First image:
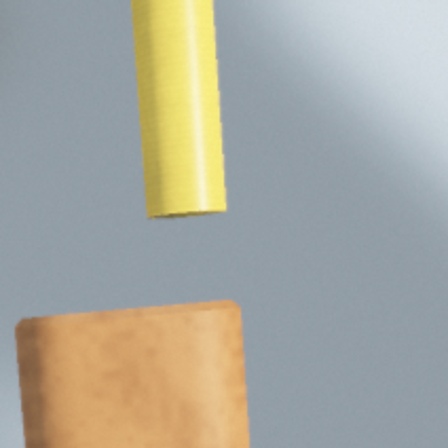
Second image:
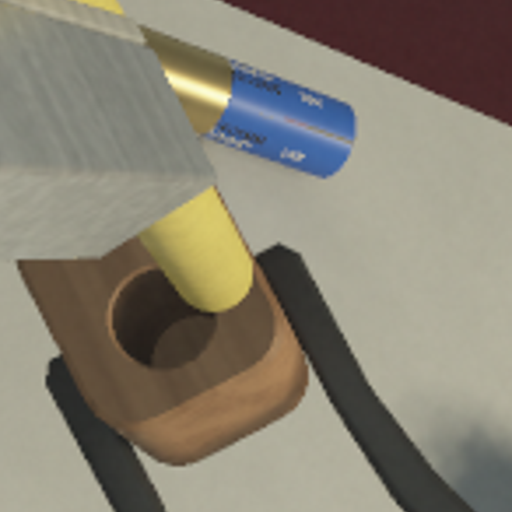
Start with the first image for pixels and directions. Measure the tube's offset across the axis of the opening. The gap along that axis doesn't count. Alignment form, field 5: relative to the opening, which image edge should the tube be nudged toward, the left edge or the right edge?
Left edge
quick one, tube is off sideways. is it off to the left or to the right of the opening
to the right
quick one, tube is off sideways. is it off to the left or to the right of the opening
to the right
